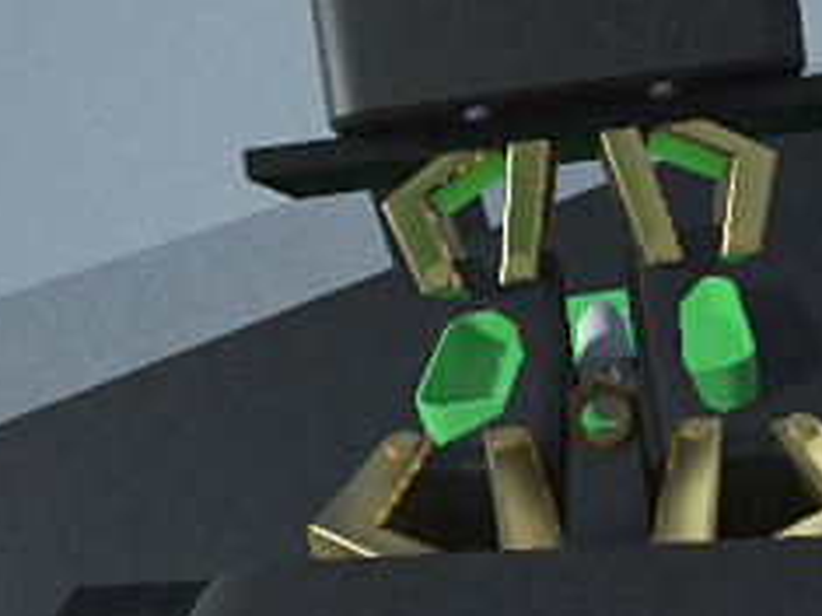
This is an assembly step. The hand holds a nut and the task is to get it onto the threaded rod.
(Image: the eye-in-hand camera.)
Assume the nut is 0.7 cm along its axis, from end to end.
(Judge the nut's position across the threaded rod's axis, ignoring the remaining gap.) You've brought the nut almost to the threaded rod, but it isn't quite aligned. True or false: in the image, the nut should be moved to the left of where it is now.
False
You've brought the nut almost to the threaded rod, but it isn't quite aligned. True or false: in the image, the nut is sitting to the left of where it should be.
True
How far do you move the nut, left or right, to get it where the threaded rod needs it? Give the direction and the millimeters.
2 mm right
